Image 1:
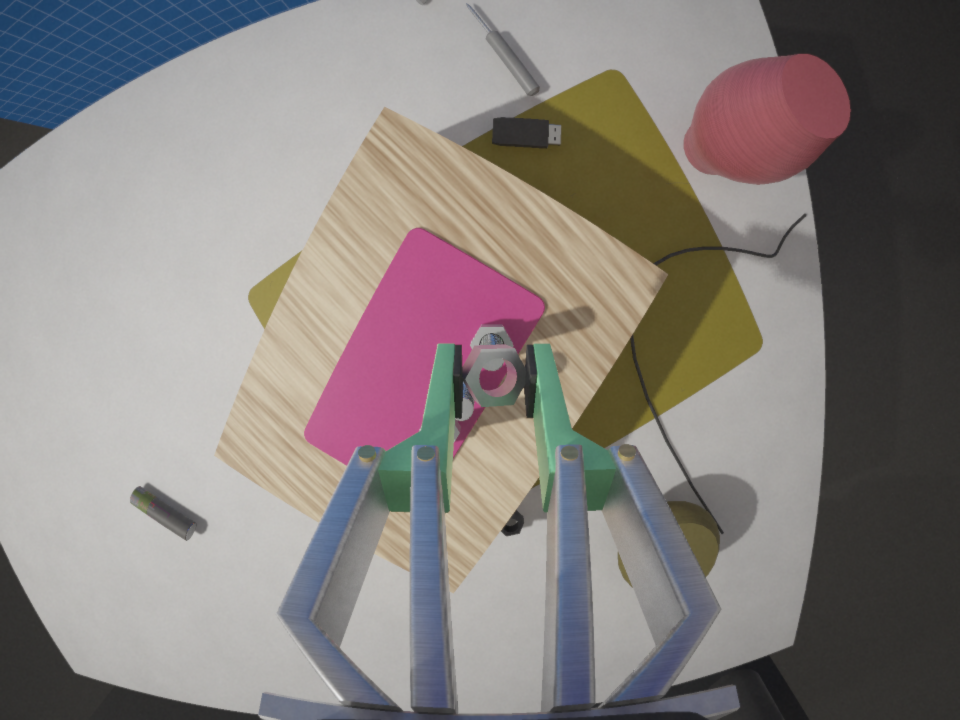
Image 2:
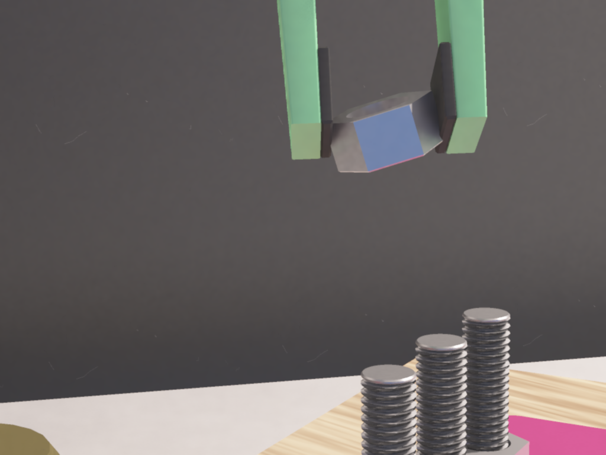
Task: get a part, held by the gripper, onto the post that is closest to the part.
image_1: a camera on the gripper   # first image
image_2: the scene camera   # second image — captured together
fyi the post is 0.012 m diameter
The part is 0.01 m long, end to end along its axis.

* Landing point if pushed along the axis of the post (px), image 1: (490, 349)
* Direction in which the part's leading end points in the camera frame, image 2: [0.30, 0.93, 0.22]
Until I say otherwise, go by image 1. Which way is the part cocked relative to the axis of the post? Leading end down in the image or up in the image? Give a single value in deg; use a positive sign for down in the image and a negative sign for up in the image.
2
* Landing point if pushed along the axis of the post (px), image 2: (393, 378)
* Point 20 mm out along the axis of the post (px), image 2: (388, 278)
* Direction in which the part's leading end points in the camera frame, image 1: [-0.26, -0.14, 0.95]
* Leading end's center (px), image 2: (392, 156)
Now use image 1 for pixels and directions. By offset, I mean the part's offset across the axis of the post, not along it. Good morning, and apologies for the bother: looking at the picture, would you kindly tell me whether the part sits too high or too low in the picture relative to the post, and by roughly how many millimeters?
Too high, by 4.1 mm
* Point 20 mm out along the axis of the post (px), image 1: (491, 367)
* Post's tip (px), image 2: (388, 372)
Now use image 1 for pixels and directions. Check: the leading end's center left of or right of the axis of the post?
Left
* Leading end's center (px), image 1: (489, 372)
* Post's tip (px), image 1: (491, 358)
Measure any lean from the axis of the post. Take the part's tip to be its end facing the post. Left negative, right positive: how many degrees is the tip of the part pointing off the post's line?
-16°
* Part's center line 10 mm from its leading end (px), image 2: (377, 108)
